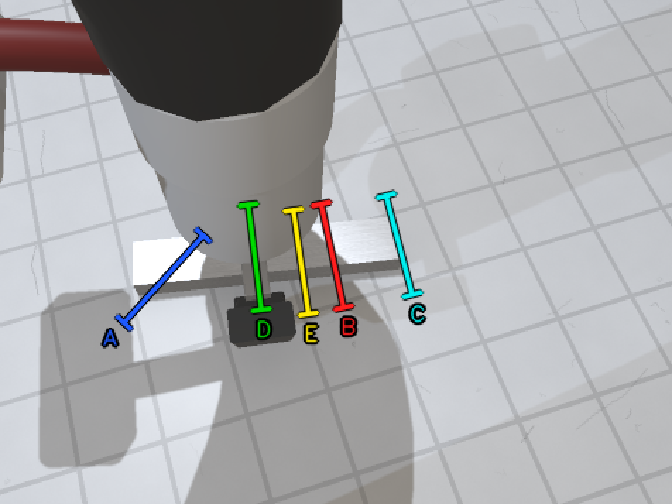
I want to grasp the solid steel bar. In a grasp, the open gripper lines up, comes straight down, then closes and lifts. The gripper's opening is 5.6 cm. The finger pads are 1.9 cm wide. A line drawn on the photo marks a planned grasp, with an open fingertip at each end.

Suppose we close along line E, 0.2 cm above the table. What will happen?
It's held firmly, and lifts cleanly.
